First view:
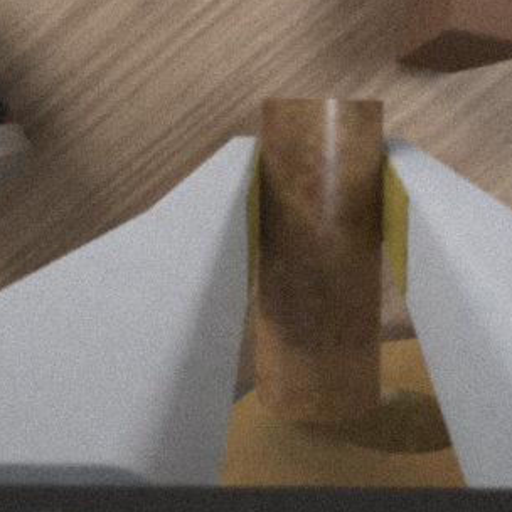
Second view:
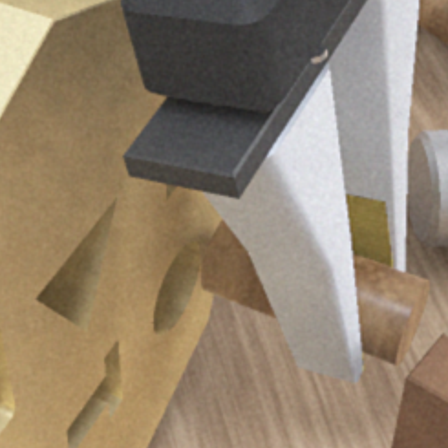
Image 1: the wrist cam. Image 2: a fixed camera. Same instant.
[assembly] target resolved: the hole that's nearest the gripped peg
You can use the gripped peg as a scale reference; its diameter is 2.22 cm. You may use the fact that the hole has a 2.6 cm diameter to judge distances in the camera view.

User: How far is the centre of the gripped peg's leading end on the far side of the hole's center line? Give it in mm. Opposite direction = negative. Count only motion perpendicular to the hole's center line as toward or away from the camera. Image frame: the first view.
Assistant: -4
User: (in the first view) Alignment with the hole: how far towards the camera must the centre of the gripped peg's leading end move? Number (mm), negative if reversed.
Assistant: -4
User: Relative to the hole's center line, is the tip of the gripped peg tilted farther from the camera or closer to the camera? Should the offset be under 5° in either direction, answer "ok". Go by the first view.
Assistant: ok
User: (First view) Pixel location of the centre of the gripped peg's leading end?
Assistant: (318, 393)
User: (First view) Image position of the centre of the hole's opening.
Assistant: (395, 417)
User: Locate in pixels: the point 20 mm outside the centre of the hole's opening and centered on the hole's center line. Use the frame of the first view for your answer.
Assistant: (395, 305)
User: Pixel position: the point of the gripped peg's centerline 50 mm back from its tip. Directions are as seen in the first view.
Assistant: (322, 111)
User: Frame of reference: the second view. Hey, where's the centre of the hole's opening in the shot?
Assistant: (177, 288)
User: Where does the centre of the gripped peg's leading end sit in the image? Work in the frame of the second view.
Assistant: (220, 250)
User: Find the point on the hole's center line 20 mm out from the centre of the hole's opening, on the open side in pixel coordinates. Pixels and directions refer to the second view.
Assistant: (248, 316)
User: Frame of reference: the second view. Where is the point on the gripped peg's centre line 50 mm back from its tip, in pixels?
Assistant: (404, 320)
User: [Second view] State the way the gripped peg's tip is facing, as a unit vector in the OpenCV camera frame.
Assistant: [-0.87, -0.33, 0.38]
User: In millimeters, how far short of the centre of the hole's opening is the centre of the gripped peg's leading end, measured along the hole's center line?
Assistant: 5 mm
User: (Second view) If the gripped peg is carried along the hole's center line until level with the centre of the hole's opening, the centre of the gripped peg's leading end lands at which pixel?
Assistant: (202, 244)
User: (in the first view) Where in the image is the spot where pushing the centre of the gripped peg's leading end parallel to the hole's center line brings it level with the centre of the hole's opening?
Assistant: (317, 423)
